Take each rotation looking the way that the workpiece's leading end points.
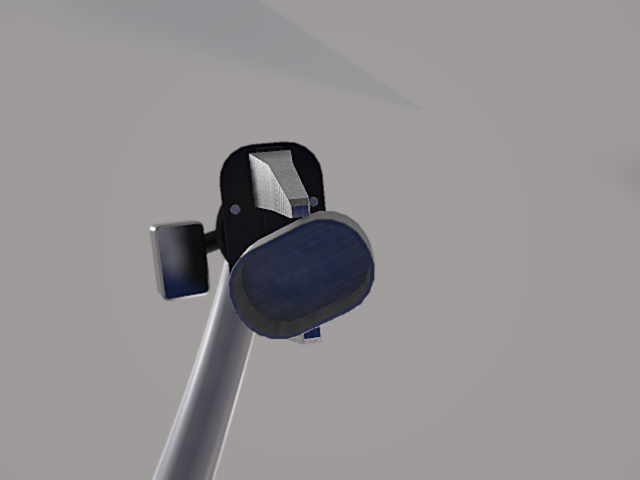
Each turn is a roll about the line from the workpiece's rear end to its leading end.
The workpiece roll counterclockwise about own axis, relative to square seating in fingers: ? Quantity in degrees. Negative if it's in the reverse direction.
-22
